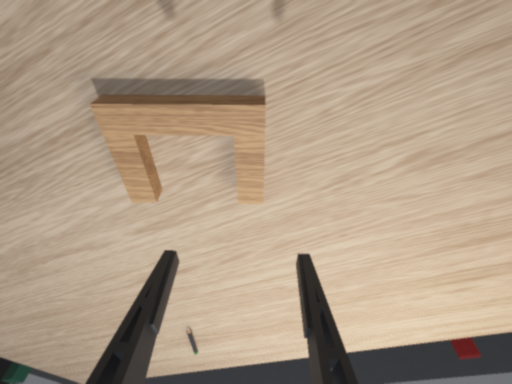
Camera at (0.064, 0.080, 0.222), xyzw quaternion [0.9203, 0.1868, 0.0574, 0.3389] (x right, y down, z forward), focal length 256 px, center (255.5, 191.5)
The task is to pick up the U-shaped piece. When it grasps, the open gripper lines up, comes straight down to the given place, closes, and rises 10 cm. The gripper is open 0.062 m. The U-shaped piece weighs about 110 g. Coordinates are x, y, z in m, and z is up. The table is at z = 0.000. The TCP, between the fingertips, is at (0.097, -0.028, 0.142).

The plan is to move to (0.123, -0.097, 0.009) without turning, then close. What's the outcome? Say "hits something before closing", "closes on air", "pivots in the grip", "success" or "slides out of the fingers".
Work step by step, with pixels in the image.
Open fingertips: (219, 195) and (275, 196)
Their height above the table: 0.009 m
Way in: clear.
The fingers overlap it by 0.013 m from their tips.
Width at the pads: 0.026 m
Once gripped, the pads press on it head-on.
Weight: about 110 g
Center of mass: (189, 144), 0.085 m horizontally from the middle of where it's gripped
The pads can hold that.
Answer: success

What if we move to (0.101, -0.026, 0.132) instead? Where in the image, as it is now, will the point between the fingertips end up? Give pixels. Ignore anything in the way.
(246, 243)

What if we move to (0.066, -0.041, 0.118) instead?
(184, 223)
